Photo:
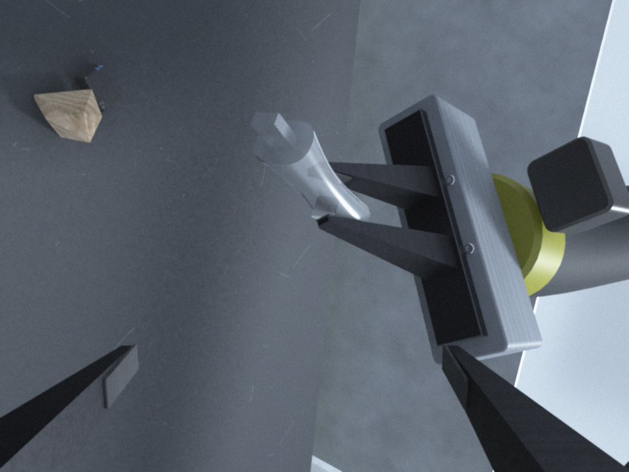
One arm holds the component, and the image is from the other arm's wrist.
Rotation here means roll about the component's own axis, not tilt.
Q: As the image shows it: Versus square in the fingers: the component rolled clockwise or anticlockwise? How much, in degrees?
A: Clockwise, 26 degrees
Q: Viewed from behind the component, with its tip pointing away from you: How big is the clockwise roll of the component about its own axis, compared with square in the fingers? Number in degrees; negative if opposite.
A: -26
